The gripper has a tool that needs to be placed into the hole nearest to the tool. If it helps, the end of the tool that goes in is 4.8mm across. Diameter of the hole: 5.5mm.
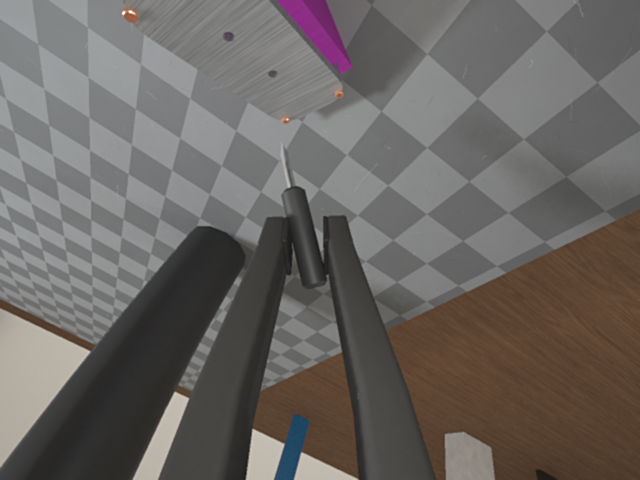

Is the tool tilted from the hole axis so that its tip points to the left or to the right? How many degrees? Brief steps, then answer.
Tip at (281, 142)
50 mm back along its center line: (302, 230)
If it were straight, that would be at (290, 232)
The difference has a component of 11.5 px to the right
At about 1.95 px/mm, that's 11.5 / 1.95 = 5.9 mm
Its tail end leans asin(5.9 / 50) = 7° that way, so its tip points to the left
Answer: left, 7°

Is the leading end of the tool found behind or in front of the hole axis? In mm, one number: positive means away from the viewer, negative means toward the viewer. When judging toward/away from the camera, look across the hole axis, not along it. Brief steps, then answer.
Tip at (281, 142), hole at (273, 73)
Gap along the axis ≈ 38.9 mm
Pushed straight in, it lands at (274, 78)
Its miss has a component of 4.4 px away from the viewer
Scale that way ≈ 1.28 px/mm
Offset = 4.4 / 1.28 = 3.4 mm
Answer: 3.4
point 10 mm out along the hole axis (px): (274, 90)
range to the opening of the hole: 19.1 cm
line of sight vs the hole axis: 51°
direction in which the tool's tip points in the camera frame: [-0.24, -0.96, 0.16]
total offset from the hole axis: 3.4 mm
